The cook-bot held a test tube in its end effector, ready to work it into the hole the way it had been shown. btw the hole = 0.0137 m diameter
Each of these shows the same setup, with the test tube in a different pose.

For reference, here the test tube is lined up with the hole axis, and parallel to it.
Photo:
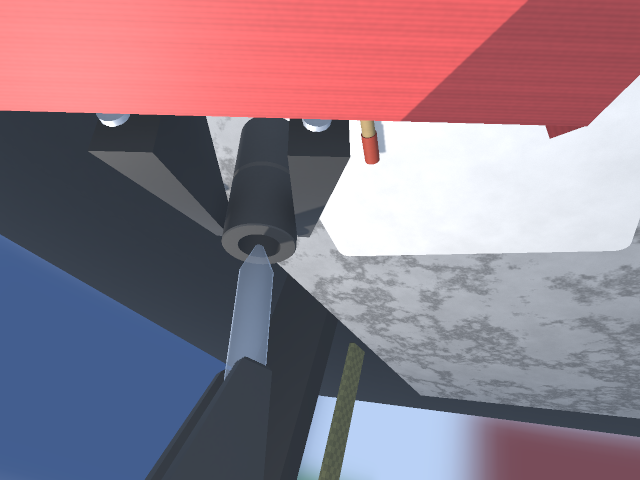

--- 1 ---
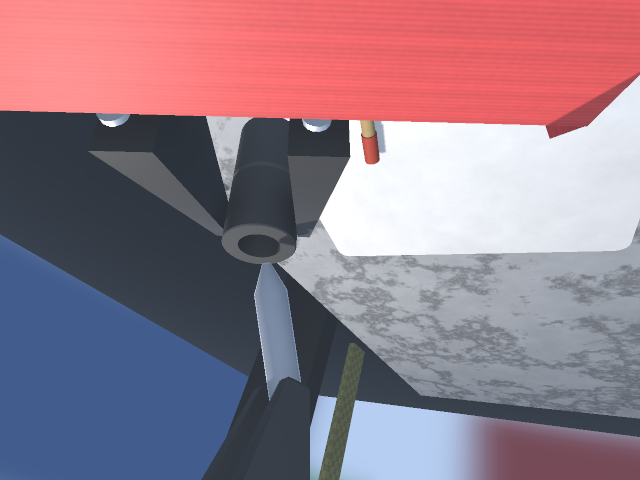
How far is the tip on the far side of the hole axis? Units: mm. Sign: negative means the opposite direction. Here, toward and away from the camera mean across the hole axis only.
1
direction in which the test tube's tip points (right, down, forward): [-0.16, -0.98, 0.08]

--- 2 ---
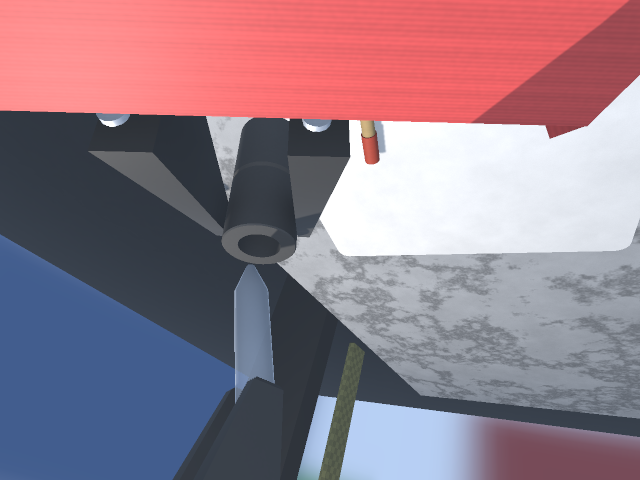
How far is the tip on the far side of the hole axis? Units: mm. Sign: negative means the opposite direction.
6
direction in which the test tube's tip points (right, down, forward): [-0.14, -0.80, 0.58]

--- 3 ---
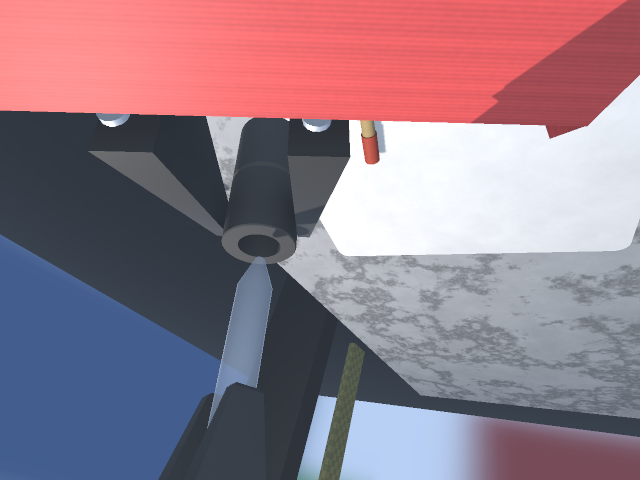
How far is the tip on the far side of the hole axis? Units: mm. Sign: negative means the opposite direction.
-2
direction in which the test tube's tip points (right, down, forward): [0.09, -0.89, 0.46]

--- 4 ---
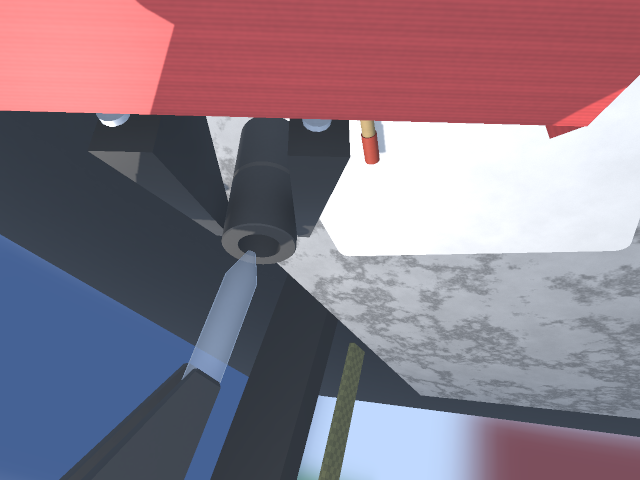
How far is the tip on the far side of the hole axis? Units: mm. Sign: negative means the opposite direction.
2
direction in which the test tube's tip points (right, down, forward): [0.28, -0.89, 0.36]

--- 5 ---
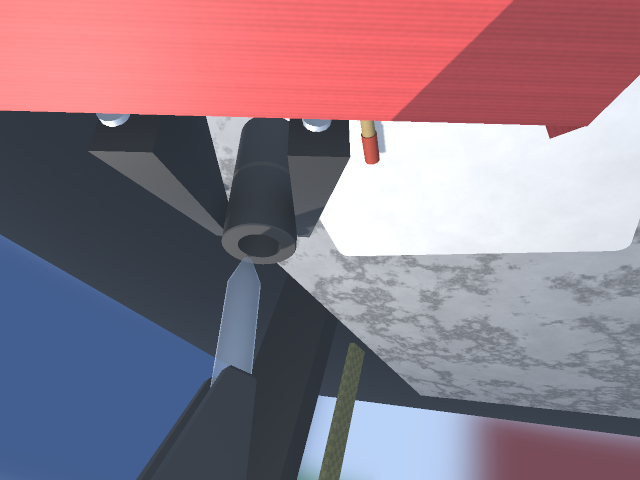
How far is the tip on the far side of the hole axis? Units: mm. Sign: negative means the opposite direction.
7
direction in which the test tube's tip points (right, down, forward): [-0.01, -0.81, 0.59]

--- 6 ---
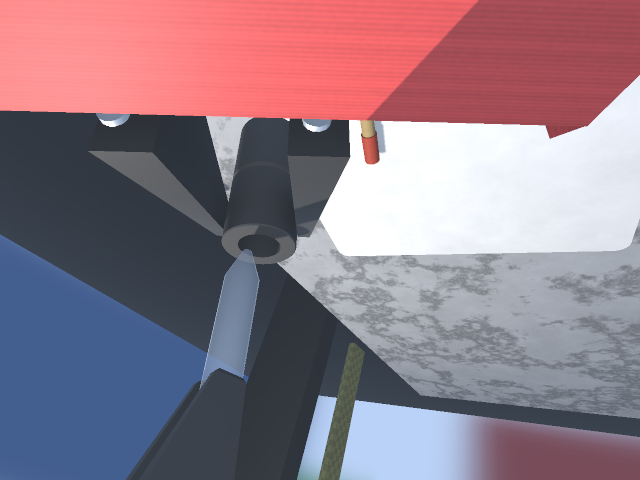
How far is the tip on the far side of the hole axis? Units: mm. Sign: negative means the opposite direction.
-1
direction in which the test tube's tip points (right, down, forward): [0.08, -0.87, 0.48]

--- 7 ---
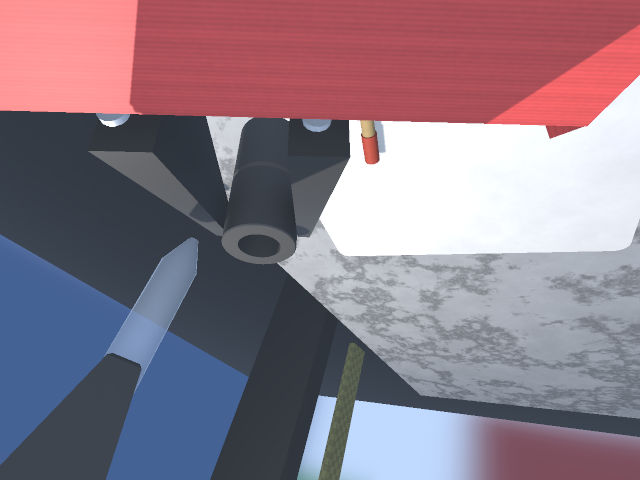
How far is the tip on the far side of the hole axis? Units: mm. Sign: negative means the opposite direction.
-2
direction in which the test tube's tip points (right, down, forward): [0.30, -0.83, 0.46]
